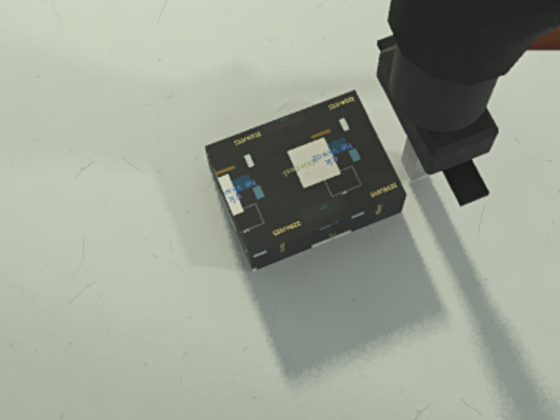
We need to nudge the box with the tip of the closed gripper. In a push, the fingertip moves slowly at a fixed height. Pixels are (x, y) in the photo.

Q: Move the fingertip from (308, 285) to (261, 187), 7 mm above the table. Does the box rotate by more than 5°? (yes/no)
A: yes
